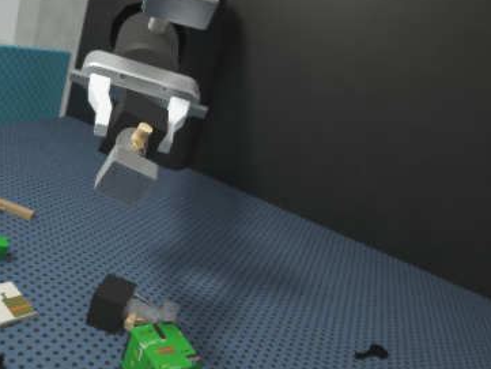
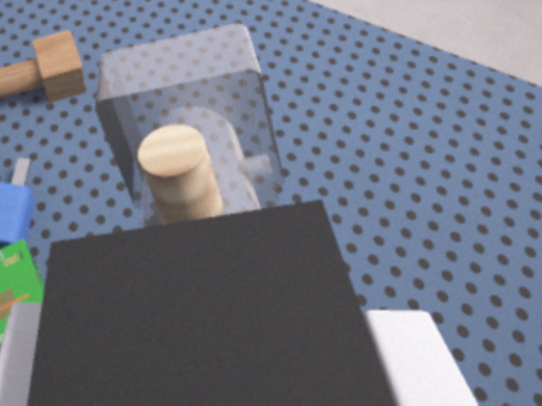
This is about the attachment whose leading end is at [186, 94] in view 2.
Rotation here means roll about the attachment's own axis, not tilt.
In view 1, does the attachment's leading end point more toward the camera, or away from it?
toward
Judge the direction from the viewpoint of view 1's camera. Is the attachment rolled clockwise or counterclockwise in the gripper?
clockwise
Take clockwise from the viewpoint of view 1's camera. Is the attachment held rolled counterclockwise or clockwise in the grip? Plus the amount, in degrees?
14° clockwise
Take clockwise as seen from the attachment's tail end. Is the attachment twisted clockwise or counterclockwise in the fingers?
counterclockwise
